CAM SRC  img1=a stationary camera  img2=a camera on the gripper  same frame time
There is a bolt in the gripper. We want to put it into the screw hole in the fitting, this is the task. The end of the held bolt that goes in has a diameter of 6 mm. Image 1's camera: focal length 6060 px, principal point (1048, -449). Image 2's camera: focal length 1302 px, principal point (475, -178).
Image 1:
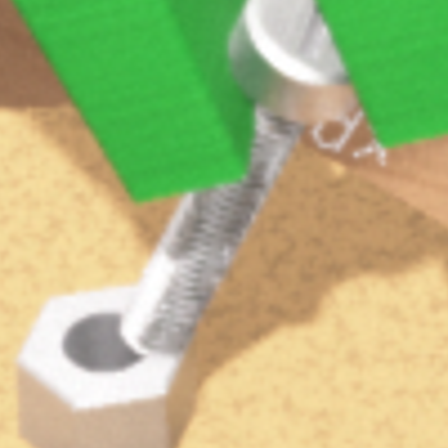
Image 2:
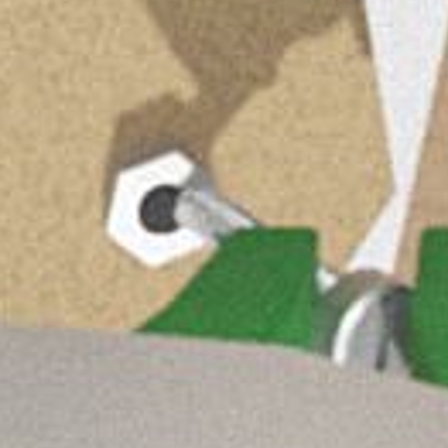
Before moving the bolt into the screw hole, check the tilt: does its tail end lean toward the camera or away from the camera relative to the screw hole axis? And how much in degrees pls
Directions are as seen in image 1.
7° toward
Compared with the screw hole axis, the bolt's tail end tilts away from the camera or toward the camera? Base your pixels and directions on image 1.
Toward
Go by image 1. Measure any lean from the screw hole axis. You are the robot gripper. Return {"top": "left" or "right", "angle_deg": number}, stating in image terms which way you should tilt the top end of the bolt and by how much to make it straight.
{"top": "left", "angle_deg": 20}
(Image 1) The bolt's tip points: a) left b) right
a
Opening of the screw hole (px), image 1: (105, 342)
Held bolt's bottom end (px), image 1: (153, 331)
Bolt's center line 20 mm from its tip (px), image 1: (233, 182)
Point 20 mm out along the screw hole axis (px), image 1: (99, 166)
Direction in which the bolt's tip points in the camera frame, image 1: [-0.41, 0.68, 0.60]
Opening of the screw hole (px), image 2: (164, 209)
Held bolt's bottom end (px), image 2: (196, 206)
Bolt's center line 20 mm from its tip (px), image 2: (280, 266)
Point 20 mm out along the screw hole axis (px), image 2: (184, 271)
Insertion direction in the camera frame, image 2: [-0.34, -0.06, 0.94]
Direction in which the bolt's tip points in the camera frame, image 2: [-0.65, -0.12, 0.75]
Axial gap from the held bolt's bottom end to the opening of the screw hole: 1.1 mm
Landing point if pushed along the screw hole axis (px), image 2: (195, 203)
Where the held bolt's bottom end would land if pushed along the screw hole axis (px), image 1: (153, 341)
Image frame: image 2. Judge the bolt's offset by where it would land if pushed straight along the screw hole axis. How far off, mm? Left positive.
-3.8 mm
